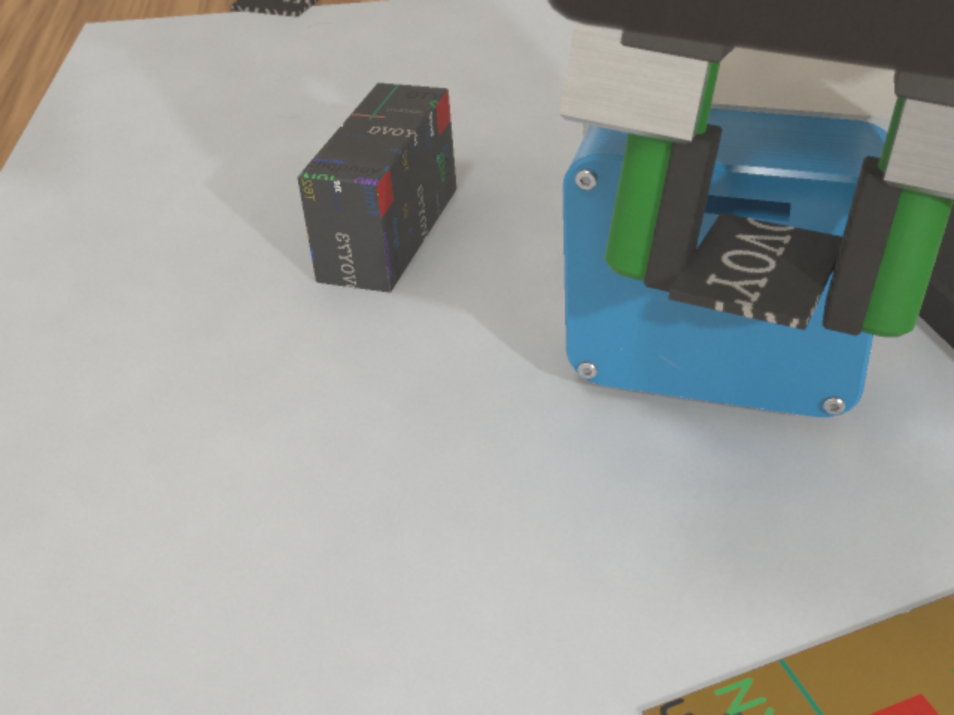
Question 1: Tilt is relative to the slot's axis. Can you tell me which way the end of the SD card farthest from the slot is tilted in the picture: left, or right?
Left

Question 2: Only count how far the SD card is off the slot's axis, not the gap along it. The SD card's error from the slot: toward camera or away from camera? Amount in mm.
Toward camera, 2.0 mm.

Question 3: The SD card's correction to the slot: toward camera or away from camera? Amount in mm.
Away from camera, 2.0 mm.

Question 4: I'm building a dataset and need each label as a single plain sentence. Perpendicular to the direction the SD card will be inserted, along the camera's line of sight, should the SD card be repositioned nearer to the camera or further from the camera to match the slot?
It should be repositioned further from the camera.

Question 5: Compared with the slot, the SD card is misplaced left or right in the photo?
Right

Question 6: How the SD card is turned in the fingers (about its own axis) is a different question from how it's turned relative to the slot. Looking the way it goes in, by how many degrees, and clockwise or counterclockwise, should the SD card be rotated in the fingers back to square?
It should be rotated 4.9° clockwise back to square.

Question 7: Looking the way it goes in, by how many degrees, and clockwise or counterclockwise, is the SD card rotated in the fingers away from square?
It's rotated 4.9° counterclockwise away from square.

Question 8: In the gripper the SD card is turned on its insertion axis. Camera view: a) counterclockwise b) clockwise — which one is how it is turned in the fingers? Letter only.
a

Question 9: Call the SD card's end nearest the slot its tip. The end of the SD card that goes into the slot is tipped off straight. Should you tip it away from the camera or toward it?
toward

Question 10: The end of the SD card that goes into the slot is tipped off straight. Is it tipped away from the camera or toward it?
away

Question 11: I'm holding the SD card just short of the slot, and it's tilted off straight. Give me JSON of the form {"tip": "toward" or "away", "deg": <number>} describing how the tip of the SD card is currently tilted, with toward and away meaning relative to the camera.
{"tip": "away", "deg": 3.4}
